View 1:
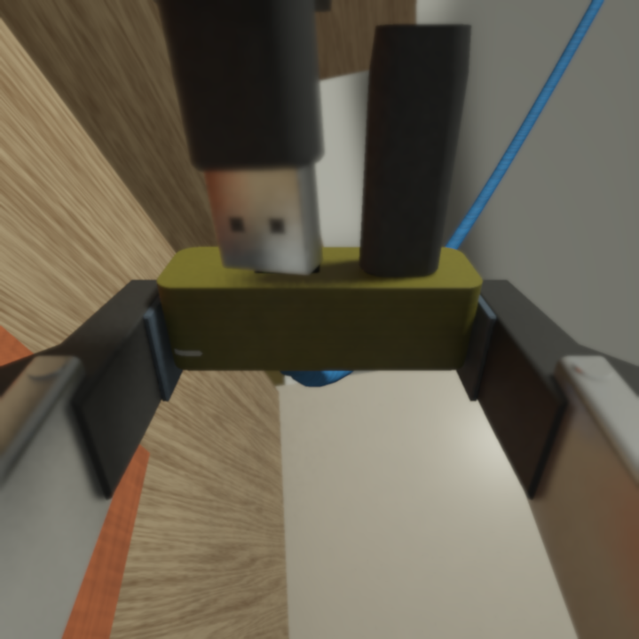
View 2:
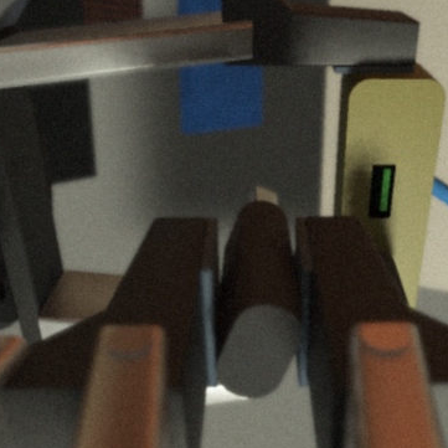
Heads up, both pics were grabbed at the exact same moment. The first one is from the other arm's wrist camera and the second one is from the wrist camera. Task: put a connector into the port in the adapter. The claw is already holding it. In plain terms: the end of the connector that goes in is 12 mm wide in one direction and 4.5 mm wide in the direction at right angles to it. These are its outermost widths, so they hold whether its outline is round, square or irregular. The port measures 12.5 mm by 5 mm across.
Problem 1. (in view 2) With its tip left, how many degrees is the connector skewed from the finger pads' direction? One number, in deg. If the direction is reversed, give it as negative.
0
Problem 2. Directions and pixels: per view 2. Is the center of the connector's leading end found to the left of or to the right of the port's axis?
Left
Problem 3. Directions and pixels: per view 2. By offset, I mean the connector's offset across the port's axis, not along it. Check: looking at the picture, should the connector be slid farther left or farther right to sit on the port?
Farther right
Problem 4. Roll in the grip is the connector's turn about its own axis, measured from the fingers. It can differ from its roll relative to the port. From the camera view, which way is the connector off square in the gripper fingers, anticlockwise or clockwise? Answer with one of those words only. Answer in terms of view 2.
clockwise
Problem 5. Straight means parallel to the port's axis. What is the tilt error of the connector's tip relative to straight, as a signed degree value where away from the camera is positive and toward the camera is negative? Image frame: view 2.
+4°
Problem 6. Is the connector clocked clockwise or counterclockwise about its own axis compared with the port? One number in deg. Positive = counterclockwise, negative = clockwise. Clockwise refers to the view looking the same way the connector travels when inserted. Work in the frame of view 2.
-22
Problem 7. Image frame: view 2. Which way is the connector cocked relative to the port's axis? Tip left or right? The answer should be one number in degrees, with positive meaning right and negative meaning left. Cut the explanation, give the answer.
-4
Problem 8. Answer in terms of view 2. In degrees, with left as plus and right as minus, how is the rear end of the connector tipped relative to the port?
-4°
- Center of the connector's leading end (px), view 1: [272, 264]
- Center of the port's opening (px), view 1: [287, 267]
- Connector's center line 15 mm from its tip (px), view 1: [254, 135]
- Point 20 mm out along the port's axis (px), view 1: [282, 159]
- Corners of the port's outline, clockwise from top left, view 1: [256, 262], [319, 262], [319, 273], [253, 273]
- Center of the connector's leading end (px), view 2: [254, 216]
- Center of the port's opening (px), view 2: [381, 191]
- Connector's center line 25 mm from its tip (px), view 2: [256, 267]
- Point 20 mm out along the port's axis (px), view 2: [396, 231]
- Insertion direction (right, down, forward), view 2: [0.03, -0.50, 0.87]
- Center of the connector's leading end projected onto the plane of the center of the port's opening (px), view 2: [257, 192]
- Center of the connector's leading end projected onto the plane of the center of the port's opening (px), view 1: [277, 347]
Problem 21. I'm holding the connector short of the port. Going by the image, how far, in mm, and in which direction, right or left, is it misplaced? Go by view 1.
2.3 mm, left
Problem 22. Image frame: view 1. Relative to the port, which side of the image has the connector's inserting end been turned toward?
Right
